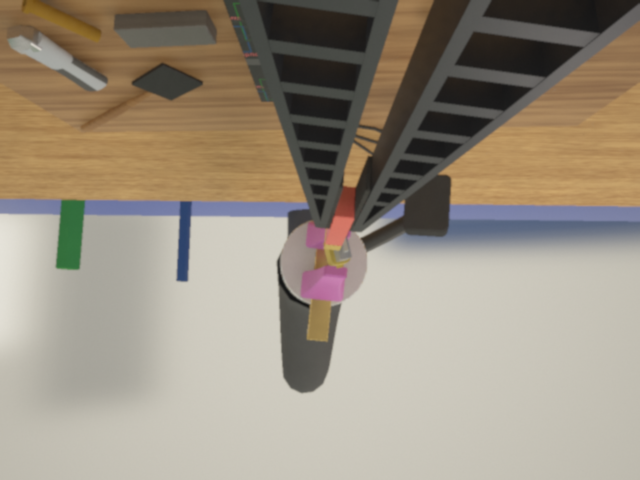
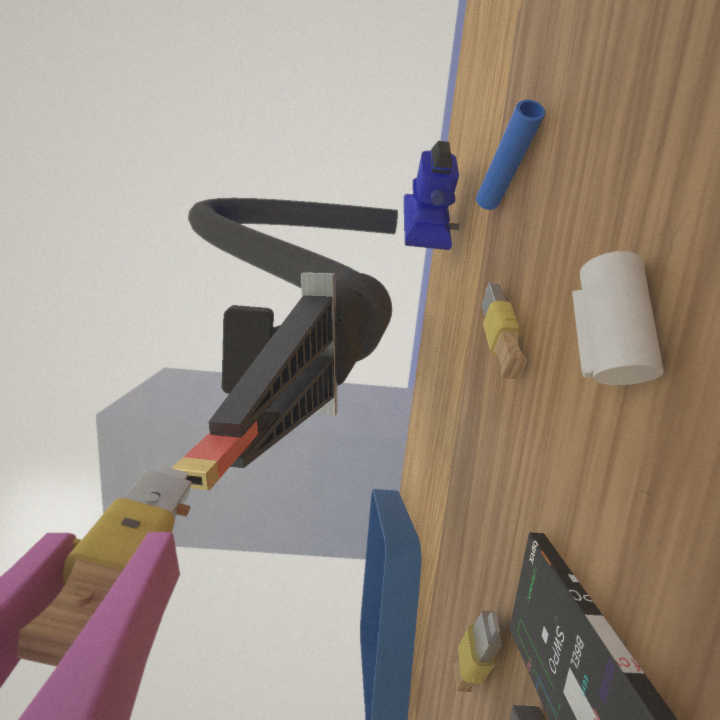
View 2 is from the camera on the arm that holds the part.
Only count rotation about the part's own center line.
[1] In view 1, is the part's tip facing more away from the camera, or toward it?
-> toward
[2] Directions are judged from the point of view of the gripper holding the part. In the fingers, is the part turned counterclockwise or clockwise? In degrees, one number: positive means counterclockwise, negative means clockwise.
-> -18.8
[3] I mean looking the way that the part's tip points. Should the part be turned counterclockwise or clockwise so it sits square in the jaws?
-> counterclockwise
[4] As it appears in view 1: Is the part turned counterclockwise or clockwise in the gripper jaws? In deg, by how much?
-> 18.8 degrees counterclockwise
